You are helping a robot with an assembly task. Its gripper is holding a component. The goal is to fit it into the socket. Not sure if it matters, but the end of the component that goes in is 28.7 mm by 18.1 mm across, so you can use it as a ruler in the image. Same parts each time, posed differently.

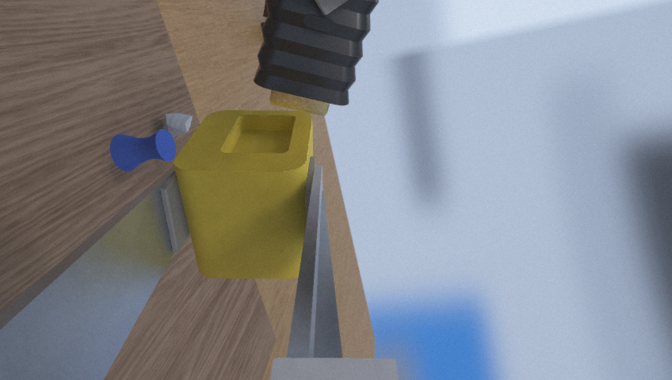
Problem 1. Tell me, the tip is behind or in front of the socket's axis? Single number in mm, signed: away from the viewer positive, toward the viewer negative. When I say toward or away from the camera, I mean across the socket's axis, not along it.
-2.4
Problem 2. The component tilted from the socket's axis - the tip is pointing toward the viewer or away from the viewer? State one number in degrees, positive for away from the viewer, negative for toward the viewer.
3
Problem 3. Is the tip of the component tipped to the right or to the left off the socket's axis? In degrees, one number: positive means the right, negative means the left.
-14
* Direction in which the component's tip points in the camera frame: [-0.26, 0.81, 0.52]
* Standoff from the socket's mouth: 14.0 mm

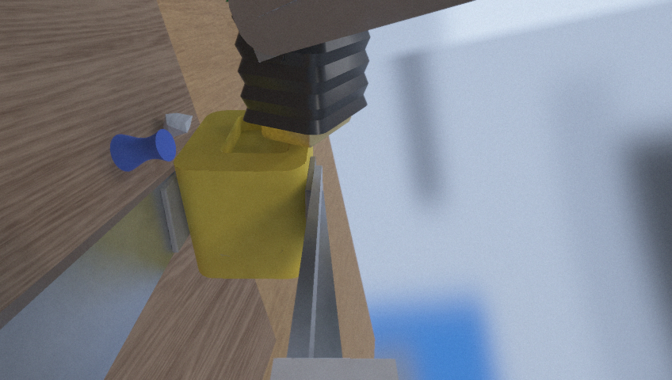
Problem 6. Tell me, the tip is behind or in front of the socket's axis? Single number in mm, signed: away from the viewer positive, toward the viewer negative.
-9.6
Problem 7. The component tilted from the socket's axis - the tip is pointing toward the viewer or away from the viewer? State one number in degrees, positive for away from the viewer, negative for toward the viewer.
-3
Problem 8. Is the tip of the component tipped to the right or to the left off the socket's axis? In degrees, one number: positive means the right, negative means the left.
0
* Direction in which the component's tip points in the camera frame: [-0.01, 0.87, 0.49]
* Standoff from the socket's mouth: 4.5 mm

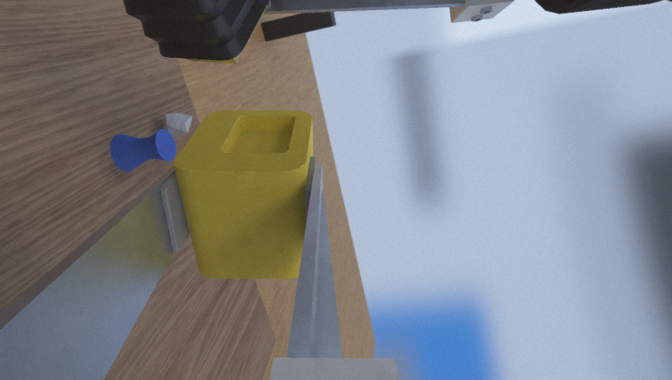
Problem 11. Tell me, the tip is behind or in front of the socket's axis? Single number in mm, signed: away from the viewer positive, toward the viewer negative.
2.6
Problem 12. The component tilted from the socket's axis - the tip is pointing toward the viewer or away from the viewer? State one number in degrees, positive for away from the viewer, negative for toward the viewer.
26
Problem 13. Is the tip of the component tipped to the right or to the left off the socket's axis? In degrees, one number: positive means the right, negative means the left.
20
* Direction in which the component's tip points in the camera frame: [0.24, 0.46, 0.85]
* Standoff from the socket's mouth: 34.3 mm

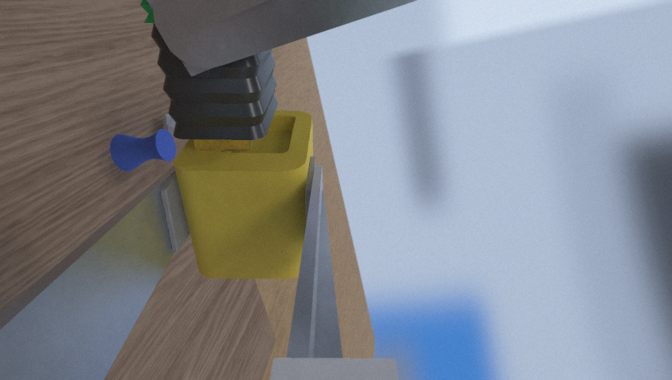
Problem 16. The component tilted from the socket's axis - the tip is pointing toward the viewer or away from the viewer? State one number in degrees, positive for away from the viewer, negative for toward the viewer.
0
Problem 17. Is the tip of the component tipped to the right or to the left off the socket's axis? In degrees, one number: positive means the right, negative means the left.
0
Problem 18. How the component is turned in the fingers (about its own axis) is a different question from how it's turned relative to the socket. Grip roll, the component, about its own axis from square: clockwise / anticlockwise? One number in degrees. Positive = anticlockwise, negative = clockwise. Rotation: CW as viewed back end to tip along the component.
3
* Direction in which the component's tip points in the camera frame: [-0.01, 0.85, 0.53]
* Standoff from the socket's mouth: 0.2 mm

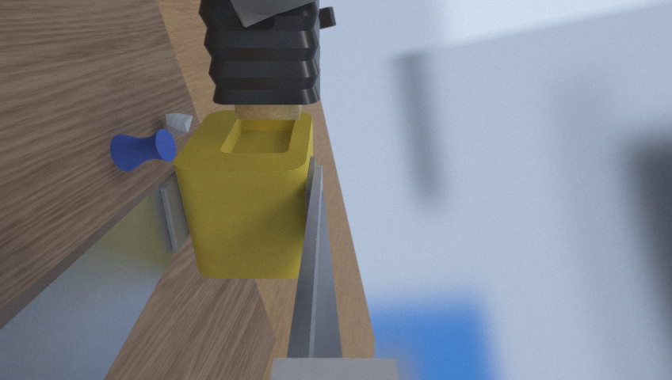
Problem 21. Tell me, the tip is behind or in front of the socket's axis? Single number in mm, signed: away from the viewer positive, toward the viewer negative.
-12.7
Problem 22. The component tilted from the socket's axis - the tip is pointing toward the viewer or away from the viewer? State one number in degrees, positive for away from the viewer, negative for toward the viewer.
1
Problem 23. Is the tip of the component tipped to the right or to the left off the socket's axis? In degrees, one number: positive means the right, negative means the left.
0
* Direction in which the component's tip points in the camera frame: [-0.01, 0.84, 0.55]
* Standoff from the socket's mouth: 15.3 mm

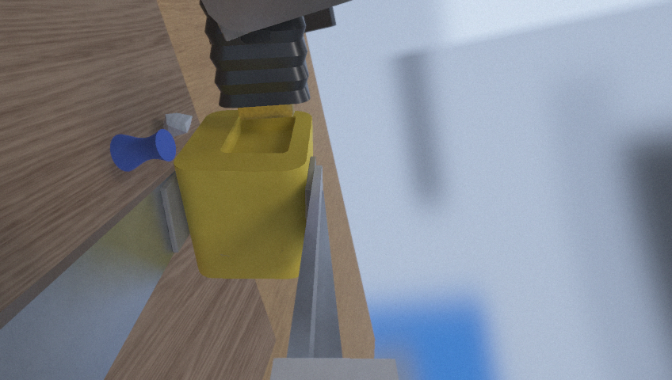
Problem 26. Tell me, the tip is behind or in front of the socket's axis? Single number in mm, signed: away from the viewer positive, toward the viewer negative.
5.8
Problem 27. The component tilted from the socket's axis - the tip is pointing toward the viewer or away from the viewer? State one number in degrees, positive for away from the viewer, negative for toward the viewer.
1
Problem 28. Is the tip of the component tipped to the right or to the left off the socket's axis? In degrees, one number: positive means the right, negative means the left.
2
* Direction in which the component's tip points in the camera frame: [0.02, 0.83, 0.56]
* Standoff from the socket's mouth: 8.5 mm

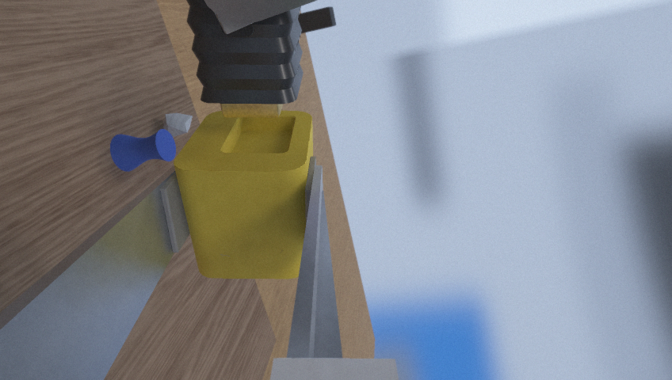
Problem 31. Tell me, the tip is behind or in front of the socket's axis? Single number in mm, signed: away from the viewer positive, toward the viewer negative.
0.0
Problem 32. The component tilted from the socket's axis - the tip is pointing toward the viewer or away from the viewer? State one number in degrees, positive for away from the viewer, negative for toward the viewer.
0
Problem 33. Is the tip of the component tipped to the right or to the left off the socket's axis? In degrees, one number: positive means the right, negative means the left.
0
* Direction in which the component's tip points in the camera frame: [-0.01, 0.85, 0.53]
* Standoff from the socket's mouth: 11.0 mm

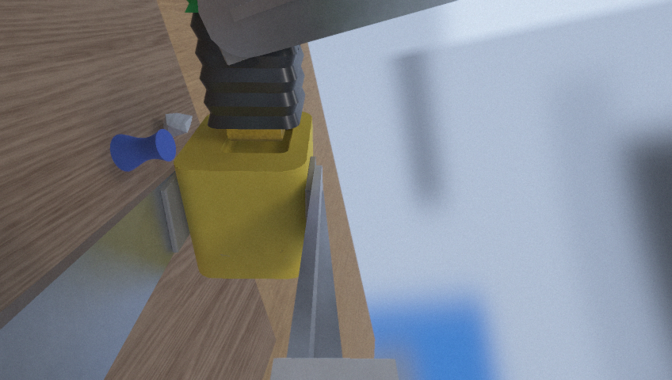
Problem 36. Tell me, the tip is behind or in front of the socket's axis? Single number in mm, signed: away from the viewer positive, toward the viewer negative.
1.0
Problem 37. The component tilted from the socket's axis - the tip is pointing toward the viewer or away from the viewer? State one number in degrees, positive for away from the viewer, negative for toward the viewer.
0
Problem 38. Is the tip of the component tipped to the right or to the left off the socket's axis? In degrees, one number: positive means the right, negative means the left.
0
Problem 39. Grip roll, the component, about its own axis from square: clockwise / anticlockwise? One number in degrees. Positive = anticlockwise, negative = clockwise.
2
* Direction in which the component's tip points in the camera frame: [-0.01, 0.85, 0.53]
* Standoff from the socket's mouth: 2.4 mm
